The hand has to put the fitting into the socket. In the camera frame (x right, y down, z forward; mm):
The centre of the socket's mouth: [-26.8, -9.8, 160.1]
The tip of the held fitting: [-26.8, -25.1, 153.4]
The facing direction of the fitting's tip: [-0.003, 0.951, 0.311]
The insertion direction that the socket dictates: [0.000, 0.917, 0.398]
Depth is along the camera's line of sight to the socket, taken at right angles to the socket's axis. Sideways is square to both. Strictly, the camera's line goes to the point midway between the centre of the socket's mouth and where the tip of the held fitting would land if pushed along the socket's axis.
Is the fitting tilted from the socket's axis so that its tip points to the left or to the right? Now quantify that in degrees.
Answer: Left, 1 degree
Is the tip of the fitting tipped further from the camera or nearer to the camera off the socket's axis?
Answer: Nearer
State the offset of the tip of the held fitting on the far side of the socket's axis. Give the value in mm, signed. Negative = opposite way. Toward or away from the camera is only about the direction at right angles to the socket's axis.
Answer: 0
